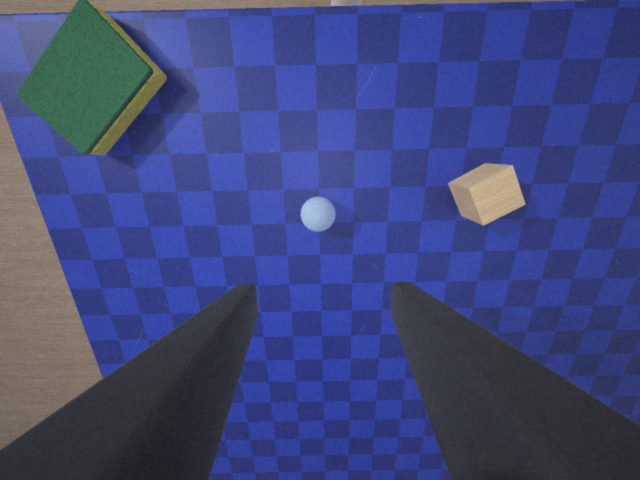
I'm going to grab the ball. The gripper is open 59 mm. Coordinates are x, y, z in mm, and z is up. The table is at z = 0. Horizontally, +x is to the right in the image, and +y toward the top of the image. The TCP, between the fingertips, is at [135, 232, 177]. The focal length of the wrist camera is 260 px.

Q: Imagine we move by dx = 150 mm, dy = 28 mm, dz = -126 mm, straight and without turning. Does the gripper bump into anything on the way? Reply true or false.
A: false

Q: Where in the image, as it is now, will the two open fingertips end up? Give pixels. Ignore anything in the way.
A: [460, 193] and [528, 192]

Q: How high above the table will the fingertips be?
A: 51 mm
